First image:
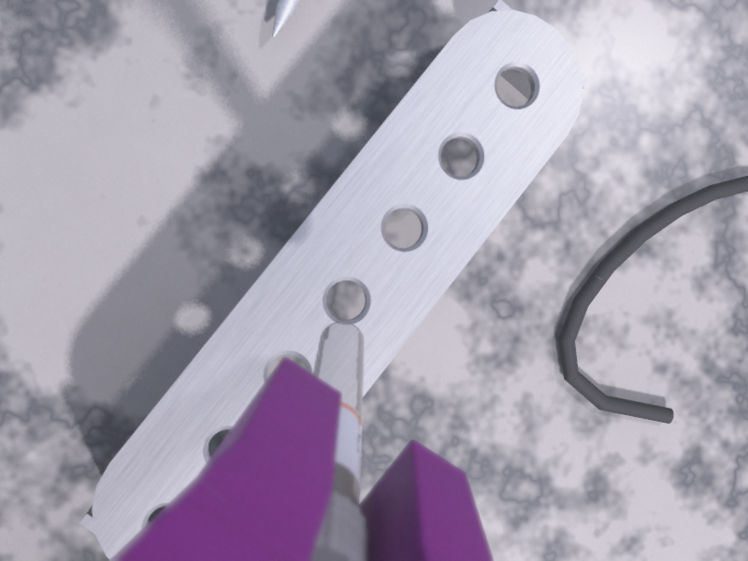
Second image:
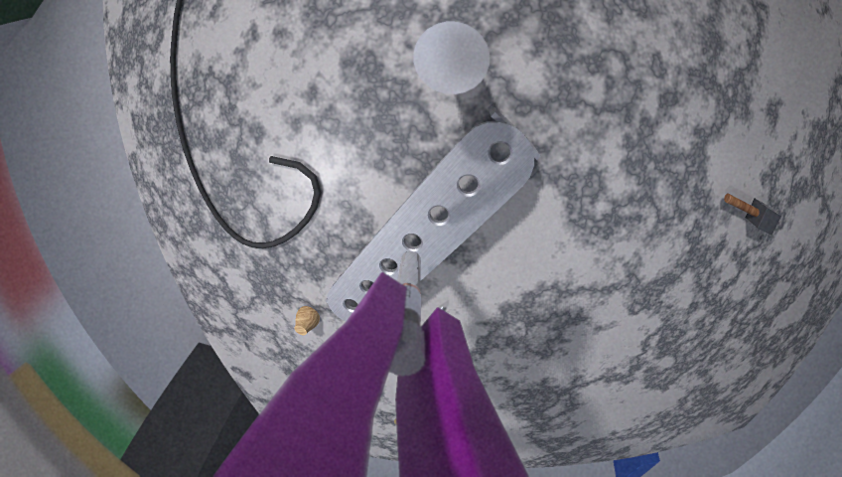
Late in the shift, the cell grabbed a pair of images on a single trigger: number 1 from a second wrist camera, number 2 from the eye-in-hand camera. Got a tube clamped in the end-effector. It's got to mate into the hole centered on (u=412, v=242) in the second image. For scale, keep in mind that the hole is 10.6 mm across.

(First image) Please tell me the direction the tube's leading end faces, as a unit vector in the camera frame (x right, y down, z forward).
[0.00, -0.28, 0.96]

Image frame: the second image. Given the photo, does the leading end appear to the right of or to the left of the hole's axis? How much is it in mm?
Right, 2 mm

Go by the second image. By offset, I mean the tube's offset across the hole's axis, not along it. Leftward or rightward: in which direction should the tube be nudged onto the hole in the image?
Leftward

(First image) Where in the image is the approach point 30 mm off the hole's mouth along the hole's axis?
[361, 307]

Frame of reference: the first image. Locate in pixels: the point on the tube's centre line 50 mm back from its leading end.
[329, 454]

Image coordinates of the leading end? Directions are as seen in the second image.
[410, 259]

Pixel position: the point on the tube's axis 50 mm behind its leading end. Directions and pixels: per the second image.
[406, 306]

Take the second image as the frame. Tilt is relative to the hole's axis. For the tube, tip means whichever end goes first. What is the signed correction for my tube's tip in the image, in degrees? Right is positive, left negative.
3.8°

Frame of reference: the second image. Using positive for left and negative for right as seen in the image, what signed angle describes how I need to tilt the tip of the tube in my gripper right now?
-3.8°

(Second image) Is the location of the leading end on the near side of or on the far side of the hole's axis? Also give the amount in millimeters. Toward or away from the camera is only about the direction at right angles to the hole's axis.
Near side, 8 mm

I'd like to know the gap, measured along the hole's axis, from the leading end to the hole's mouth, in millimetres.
28 mm

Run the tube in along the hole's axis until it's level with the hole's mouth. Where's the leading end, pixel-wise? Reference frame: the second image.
[419, 232]

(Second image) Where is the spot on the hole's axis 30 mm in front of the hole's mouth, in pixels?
[402, 273]

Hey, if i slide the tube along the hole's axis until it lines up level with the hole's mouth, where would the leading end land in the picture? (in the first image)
[331, 329]

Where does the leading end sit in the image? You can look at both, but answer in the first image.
[342, 341]

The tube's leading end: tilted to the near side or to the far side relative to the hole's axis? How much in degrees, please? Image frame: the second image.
Far side, 16.4°

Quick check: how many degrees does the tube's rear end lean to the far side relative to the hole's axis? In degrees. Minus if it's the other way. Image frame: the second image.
-16.4

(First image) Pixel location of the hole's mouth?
[346, 300]
